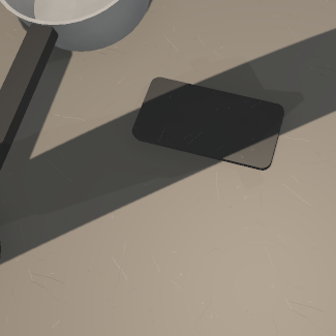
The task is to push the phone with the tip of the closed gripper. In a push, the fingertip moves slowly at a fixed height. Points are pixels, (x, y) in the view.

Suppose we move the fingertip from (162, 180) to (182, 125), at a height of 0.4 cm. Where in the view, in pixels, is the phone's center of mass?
(209, 122)

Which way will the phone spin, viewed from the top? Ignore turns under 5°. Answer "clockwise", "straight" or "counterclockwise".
clockwise
